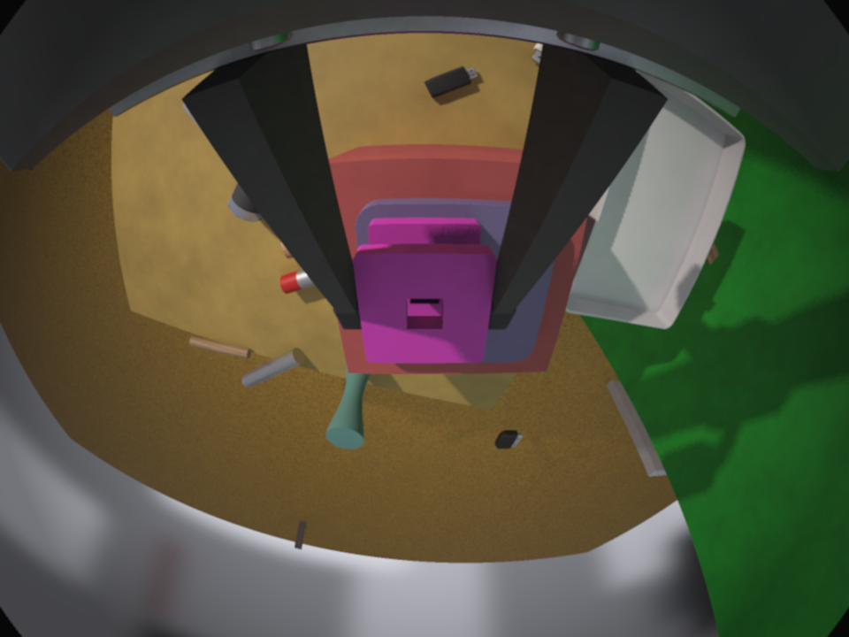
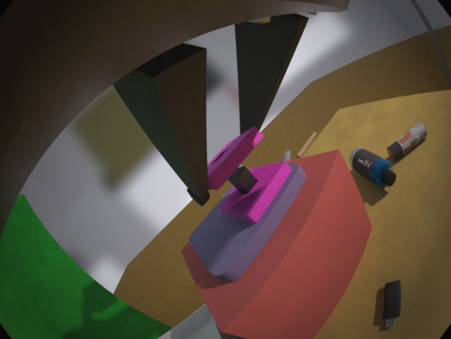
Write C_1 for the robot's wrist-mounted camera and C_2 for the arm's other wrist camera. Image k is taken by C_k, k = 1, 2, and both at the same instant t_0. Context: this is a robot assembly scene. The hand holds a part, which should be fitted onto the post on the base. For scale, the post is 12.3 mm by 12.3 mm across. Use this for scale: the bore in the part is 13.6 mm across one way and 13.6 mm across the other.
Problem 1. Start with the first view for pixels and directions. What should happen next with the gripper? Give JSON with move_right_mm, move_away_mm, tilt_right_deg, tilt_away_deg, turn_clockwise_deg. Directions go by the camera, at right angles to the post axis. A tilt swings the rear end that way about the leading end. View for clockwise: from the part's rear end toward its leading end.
{"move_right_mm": 0.0, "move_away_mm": 0.0, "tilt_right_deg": 0, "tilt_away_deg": 0, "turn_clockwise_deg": 0}
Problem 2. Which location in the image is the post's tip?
(424, 291)
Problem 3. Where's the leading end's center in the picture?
(424, 301)
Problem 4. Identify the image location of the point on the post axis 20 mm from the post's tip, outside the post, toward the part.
(424, 319)
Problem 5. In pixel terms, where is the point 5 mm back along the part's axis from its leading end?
(424, 308)
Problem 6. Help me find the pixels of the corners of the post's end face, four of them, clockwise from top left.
(409, 278), (439, 278), (439, 304), (410, 304)
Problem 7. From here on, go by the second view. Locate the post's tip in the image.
(235, 172)
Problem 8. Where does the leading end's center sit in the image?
(228, 165)
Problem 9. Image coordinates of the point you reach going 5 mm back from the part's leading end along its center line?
(223, 160)
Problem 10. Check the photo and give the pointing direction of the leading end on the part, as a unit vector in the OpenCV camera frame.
[0.68, 0.70, 0.21]
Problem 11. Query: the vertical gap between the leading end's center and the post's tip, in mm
8
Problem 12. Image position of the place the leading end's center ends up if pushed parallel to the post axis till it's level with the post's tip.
(235, 172)
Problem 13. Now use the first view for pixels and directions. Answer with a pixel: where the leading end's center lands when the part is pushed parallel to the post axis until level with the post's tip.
(424, 291)
